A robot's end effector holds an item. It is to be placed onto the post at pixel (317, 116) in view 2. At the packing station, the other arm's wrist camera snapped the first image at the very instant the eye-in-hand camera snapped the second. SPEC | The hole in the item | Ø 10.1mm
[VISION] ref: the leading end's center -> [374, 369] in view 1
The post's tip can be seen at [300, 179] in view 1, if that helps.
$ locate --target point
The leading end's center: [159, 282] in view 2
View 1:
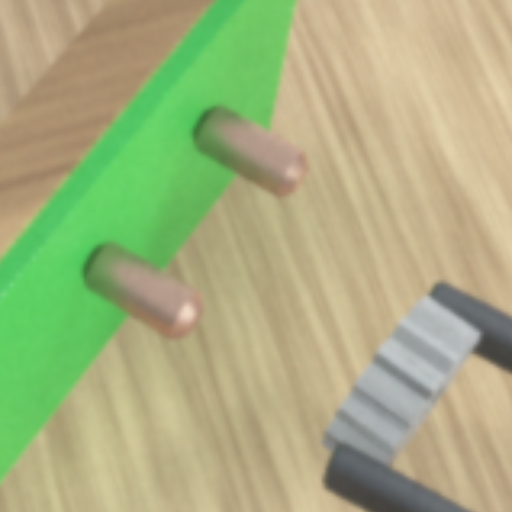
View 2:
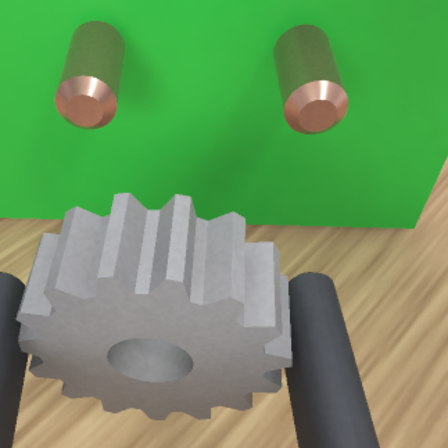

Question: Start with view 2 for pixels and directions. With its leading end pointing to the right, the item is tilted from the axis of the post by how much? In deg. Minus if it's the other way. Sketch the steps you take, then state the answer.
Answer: Leading end at [159, 282]
10 mm back along its center line: [151, 349]
If it were straight, that would be at [156, 347]
The difference has a component of 6.1 px to the left
At about 8.36 px/mm, that's 6.1 / 8.36 = 0.7 mm
Its rear end leans asin(0.7 / 10) = 4° that way, so its leading end points to the right
Final answer: 4
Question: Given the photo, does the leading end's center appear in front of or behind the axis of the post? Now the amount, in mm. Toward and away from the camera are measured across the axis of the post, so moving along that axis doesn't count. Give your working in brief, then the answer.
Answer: View 2: leading end at [159, 282], post at [317, 116]
View 1: leading end at [374, 369], post at [300, 179]
Let g be the gap along the axis, d the offset away from view 2's camera, and s the offset to the right in view 2
s ≈ -24.1 mm
In view 2 it looks 14.4 mm out along the axis: 0.59 g + 0.79 d + 0.17 s = 14.4
In view 1 it looks 28.0 mm out along the axis: 0.98 g + 0.17 d + 0.07 s = 28.0
Solving: g = 30.1 mm, d = 0.9 mm
Final answer: Behind, 0.9 mm
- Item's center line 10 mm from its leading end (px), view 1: [420, 403]
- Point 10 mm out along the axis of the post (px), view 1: [347, 206]
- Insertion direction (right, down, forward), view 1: [-0.83, -0.50, 0.24]
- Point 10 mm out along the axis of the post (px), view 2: [327, 156]
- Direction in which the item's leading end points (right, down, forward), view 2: [0.10, -0.77, 0.63]
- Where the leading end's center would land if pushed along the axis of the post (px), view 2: [165, 140]
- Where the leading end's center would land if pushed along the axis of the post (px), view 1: [230, 284]
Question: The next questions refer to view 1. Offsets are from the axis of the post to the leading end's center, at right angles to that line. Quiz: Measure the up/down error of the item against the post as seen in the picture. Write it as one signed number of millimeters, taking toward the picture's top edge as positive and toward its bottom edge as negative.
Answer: -23.0 mm
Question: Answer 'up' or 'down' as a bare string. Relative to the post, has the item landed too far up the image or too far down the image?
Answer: down
